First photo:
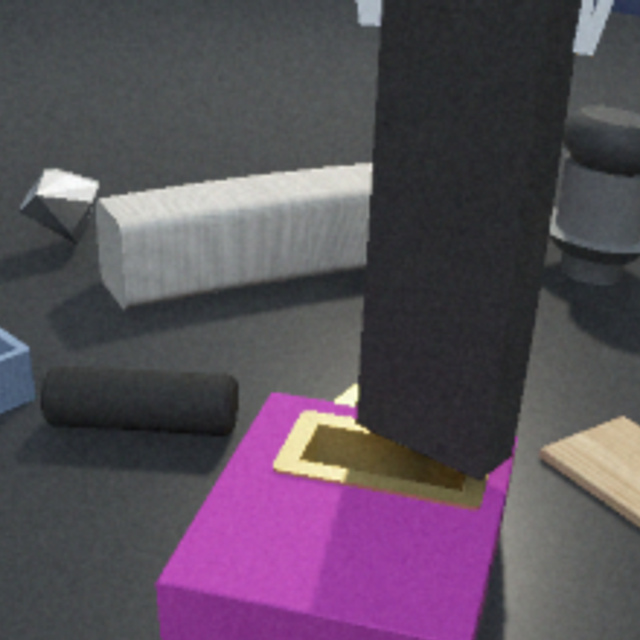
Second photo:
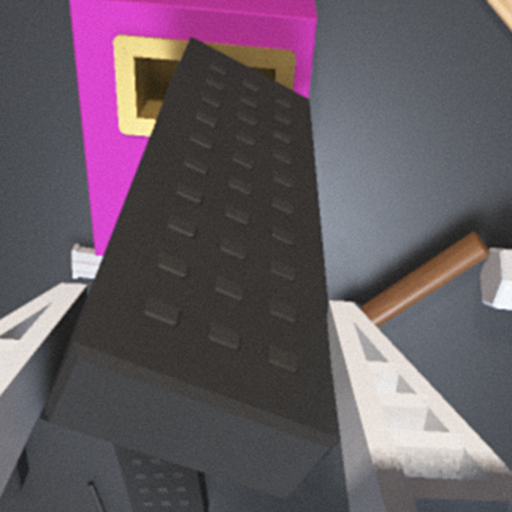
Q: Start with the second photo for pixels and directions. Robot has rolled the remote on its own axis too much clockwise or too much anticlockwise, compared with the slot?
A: clockwise

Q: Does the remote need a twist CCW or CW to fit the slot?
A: It needs a 23° twist CCW.

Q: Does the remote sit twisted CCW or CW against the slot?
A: It sits twisted 23° CW.

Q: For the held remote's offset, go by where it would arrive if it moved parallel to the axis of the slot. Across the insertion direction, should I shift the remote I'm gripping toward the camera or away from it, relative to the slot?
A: I should shift it away from the camera.

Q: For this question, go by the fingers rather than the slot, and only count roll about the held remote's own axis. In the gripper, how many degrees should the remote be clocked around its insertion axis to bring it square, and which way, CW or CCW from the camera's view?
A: 23° CCW

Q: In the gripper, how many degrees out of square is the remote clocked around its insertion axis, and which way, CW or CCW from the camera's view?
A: 23° CW

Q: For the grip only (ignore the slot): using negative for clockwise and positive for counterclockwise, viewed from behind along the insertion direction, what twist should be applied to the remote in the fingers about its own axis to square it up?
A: 23°

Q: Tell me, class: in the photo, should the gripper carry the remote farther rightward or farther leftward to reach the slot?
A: It should carry it farther leftward.

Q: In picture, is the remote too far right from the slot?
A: Yes

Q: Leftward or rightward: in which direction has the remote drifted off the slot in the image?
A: Rightward
